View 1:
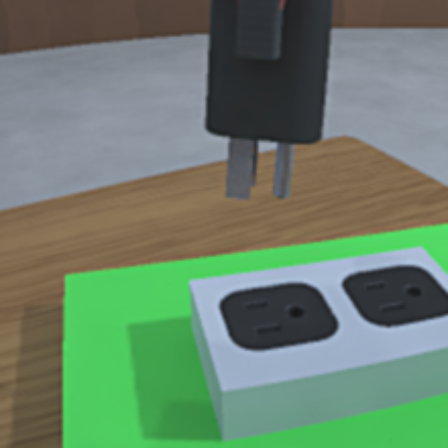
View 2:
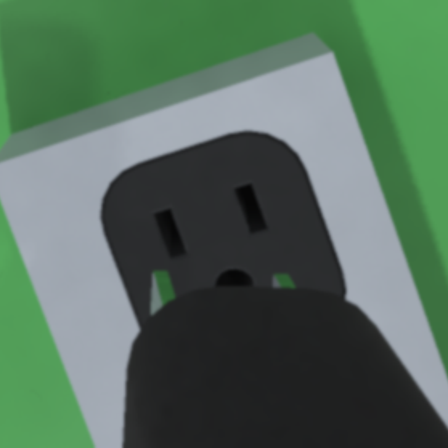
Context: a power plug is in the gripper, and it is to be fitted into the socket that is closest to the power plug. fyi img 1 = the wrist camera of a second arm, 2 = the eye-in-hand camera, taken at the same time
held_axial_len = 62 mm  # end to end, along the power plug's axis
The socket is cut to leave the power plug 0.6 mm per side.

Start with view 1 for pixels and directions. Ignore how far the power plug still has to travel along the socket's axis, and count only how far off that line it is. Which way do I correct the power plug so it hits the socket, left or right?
right
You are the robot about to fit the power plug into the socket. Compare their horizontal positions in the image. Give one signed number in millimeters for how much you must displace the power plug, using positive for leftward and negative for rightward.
-6.0 mm
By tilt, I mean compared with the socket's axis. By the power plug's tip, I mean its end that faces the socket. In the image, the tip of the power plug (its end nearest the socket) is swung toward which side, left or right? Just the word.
left
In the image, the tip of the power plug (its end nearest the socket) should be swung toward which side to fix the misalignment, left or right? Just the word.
right
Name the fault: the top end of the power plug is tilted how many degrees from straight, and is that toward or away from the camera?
8 degrees away from the camera
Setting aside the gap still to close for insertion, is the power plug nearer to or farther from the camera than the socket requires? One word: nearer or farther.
nearer
